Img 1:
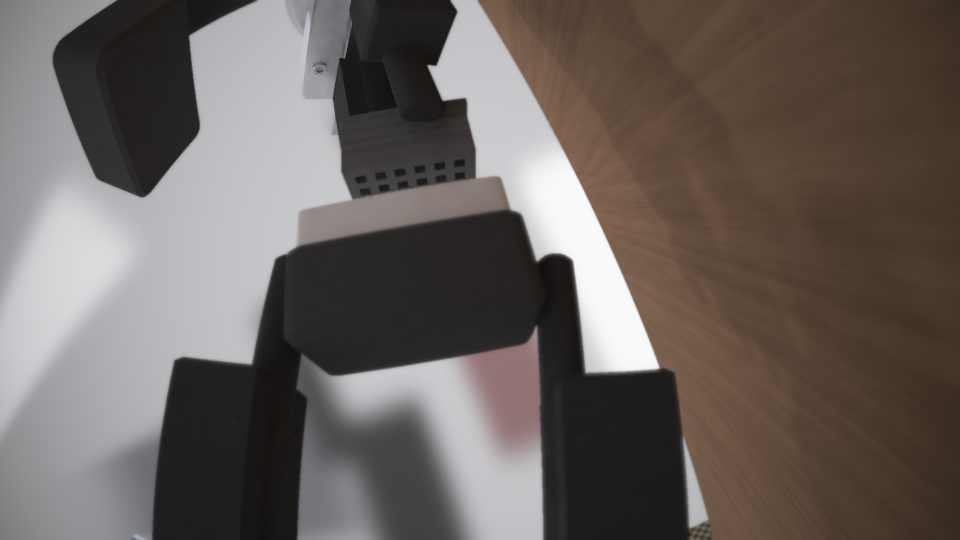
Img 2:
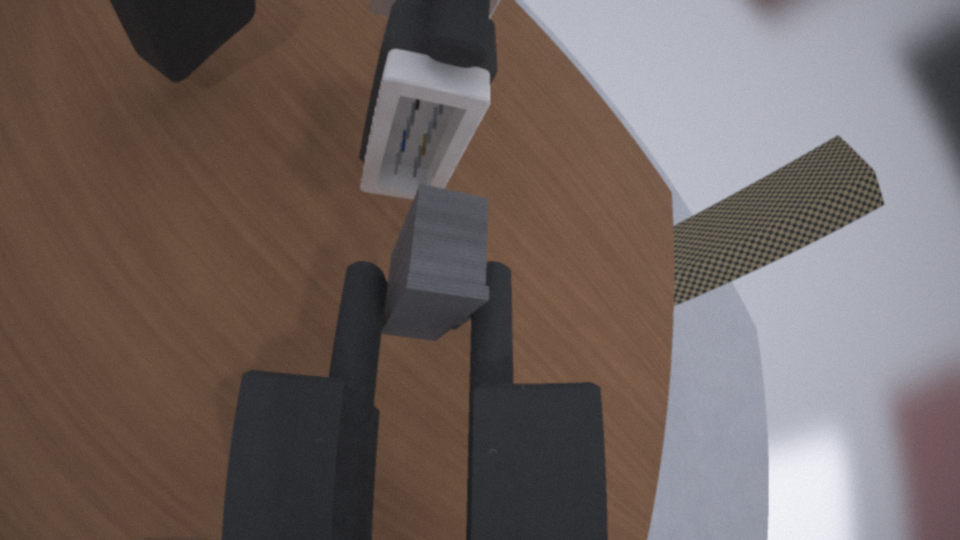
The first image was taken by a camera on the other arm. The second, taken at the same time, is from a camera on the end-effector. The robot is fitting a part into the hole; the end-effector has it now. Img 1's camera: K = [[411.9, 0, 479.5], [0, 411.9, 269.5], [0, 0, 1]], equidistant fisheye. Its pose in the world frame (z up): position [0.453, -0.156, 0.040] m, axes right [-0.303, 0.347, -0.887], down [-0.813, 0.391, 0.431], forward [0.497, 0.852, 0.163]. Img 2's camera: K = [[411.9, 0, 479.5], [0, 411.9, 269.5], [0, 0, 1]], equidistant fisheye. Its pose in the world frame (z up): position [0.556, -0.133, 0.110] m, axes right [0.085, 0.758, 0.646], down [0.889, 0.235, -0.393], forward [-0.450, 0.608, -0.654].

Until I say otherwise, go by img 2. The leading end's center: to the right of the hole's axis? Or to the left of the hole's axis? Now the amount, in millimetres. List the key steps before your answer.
Leading end at [432, 229], hole at [414, 152]
Gap along the axis ≈ 15.0 mm
Pushed straight in, it lands at [436, 162]
Its miss has a component of 22.0 px right
Scale that way ≈ 5.12 px/mm
Offset = 22.0 / 5.12 = 4.3 mm
So: Right, 4.3 mm
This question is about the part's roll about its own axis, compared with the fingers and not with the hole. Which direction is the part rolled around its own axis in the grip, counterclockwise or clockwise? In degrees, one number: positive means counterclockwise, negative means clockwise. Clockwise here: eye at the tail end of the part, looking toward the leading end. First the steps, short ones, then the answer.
Across its leading end, its midline runs from [403, 224] to [461, 235]
Square in the fingers, that would run from [403, 229] to [462, 230]
So it's rolled about 21° clockwise
So: -21
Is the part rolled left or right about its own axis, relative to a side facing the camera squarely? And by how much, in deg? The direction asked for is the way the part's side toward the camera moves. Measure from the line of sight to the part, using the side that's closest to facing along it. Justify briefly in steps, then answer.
Across its leading end, its midline runs from [403, 224] to [461, 235]
Square to the camera, that would run from [402, 226] to [462, 232]
So it's rolled about 11° right
So: Right, 11°
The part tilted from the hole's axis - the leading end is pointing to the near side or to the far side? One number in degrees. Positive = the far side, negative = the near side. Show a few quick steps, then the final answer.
If it were straight, the part would be seen about 63° from end-on
It's seen about 63° from end-on
Its tail end leans 63 - 63 = 0°
So: 0
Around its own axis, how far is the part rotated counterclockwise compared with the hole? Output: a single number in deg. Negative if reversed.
0
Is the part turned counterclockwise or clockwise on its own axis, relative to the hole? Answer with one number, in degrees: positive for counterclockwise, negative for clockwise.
0
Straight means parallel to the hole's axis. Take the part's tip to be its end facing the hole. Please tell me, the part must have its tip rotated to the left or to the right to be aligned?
To the left.
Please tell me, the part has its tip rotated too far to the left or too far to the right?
Too far to the right.
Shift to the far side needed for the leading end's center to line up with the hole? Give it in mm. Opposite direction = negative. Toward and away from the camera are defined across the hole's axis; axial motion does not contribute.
-2.9
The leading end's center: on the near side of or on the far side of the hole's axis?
Far side
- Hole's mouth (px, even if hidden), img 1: [404, 221]
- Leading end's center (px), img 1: [411, 177]
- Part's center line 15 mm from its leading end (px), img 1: [405, 129]
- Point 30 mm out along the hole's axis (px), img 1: [394, 118]
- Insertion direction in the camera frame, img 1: [0.19, 0.86, -0.47]
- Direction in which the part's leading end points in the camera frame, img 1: [0.19, 0.88, -0.43]
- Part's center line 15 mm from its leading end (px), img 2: [425, 309]
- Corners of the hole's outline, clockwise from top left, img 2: [399, 95], [466, 109], [426, 194], [375, 186]
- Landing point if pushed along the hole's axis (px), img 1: [418, 234]
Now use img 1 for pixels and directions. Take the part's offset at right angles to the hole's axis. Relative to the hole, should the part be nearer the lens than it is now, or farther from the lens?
Nearer
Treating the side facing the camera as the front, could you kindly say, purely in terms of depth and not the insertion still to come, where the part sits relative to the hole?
Behind it
